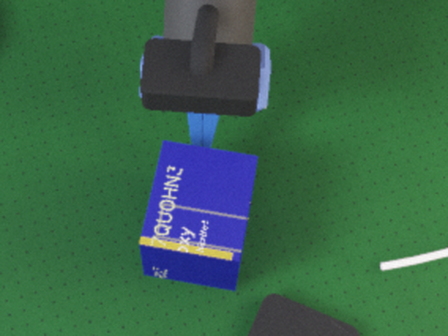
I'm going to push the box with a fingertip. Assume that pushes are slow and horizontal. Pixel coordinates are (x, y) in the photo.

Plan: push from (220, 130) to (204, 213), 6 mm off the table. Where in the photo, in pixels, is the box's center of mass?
(199, 216)

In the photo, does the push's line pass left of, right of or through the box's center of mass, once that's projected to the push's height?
Through it

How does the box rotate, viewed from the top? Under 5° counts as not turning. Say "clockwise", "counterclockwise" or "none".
none
